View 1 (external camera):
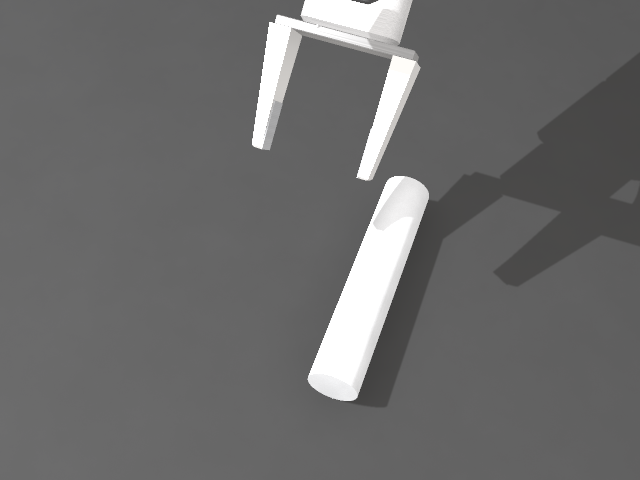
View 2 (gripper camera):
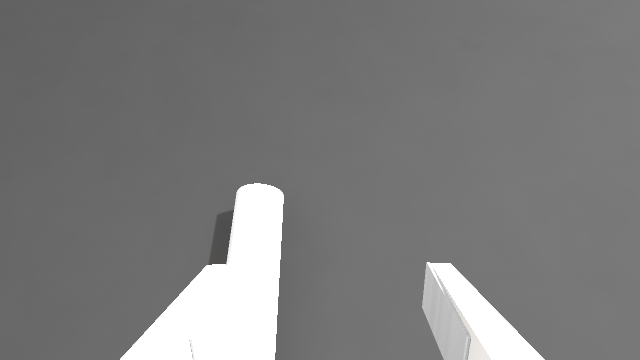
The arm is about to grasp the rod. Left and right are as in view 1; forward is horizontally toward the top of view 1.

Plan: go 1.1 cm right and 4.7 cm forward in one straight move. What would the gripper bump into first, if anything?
Nothing
